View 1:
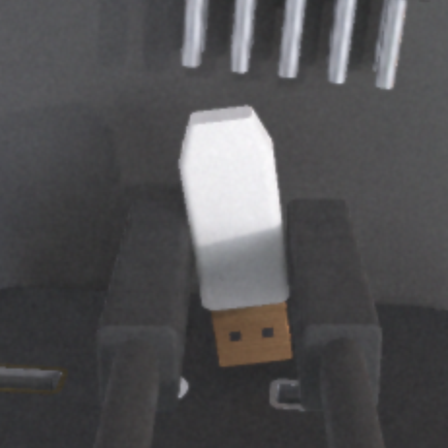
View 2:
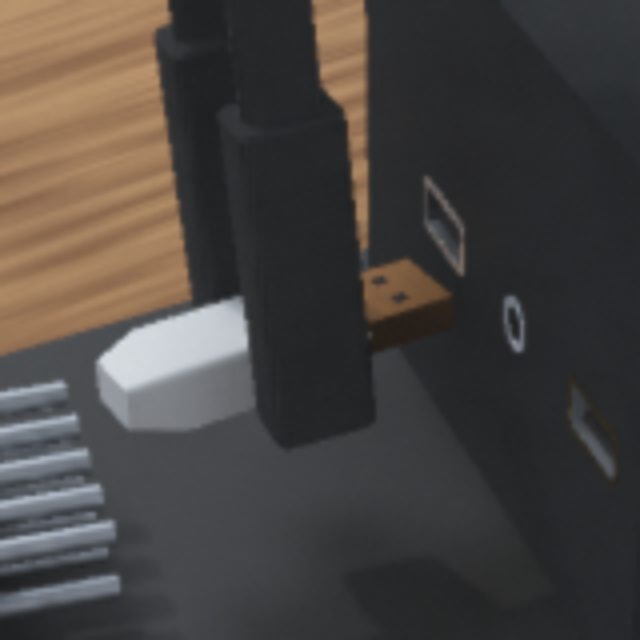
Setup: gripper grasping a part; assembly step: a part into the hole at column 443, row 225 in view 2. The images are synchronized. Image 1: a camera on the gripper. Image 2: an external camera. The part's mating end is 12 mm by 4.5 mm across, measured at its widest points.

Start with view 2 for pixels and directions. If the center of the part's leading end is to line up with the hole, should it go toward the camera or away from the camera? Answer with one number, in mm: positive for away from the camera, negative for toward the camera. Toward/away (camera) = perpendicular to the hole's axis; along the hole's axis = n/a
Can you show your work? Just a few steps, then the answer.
View 2: tip at [431, 292], hole at [443, 225]
View 1: tip at [255, 355], hole at [314, 395]
Let g be the gap along the axis, d the offset away from view 2's camera, and s the offset downward in view 2
s ≈ 7.7 mm
In view 2 it looks 2.9 mm out along the axis: 0.95 g + 0.3 d = 2.9
In view 1 it looks -10.2 mm across the axis (right is positive): 0.82 d - 0.57 s = -10.2
Solving: g = 5.3 mm, d = -7.1 mm
Final answer: 7.1
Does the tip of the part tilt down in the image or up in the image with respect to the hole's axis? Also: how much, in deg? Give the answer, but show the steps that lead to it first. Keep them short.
Tip at [431, 292]
30 mm back along its center line: [211, 363]
If it were straight, that would be at [198, 341]
The difference has a component of 23.9 px down in the image
At about 8.43 px/mm, that's 23.9 / 8.43 = 2.8 mm
Its rear end leans asin(2.8 / 30) = 5° that way, so its tip points up in the image
Final answer: Up, 5 deg
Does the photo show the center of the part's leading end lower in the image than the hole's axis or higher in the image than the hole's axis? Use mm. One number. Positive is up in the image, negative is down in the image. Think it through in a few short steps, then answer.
Tip at [431, 292], hole at [443, 225]
Gap along the axis ≈ 5.3 mm
Pushed straight in, it lands at [471, 284]
Its miss has a component of 63.3 px down in the image
Scale that way ≈ 8.24 px/mm
Offset = 63.3 / 8.24 = 7.7 mm
Final answer: -7.7
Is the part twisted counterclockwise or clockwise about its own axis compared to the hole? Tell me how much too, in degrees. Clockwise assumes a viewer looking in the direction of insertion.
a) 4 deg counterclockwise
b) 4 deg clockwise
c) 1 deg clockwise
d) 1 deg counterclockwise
a
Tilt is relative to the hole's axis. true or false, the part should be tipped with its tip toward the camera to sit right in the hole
true
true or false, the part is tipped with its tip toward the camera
false
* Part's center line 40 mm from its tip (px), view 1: [223, 134]
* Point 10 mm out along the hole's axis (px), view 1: [318, 345]
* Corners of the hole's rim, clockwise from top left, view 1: [277, 383], [352, 388], [353, 408], [276, 403]
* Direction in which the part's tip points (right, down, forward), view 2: [0.91, -0.34, 0.25]
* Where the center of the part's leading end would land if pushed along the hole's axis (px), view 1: [254, 381]
